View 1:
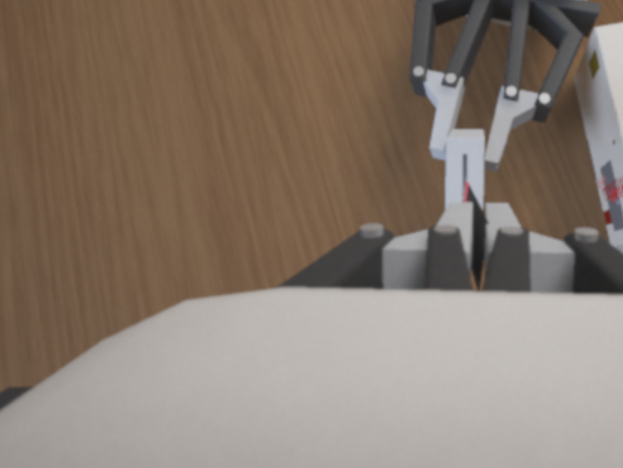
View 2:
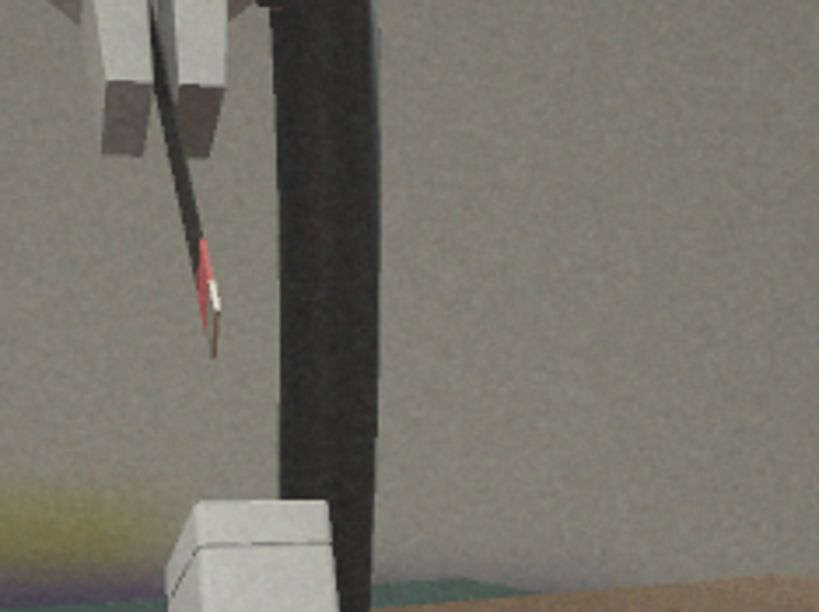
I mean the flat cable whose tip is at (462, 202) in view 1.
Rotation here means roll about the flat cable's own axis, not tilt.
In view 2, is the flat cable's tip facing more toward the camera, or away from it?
toward

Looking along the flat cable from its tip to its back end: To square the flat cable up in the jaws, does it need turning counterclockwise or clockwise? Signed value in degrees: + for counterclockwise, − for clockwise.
-7
